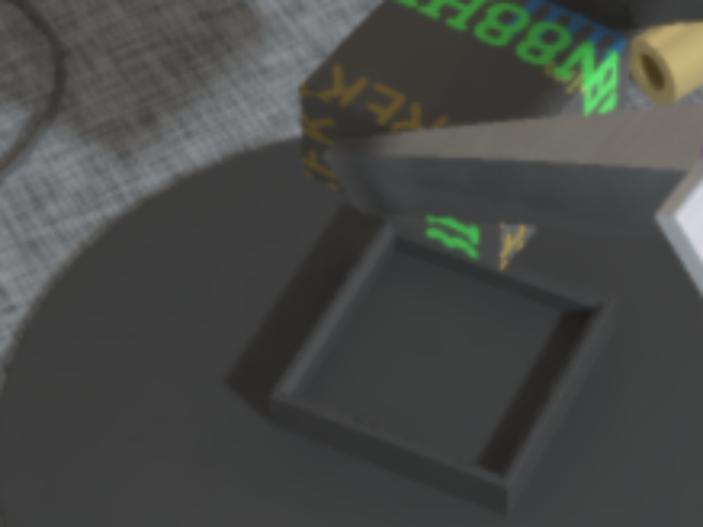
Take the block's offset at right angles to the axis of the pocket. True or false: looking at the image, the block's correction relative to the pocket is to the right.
False
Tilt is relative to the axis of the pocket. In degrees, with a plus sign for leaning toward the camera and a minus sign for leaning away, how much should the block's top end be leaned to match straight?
+2°
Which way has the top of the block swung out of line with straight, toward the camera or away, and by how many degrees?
Away from the camera, 2°
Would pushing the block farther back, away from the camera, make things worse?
Yes
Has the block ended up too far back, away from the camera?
Yes
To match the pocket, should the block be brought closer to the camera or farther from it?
Closer
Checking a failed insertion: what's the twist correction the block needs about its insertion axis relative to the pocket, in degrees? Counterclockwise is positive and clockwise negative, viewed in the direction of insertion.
8°
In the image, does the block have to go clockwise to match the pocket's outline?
No.
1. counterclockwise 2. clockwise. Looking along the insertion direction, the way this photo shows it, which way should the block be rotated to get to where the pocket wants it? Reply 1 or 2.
1
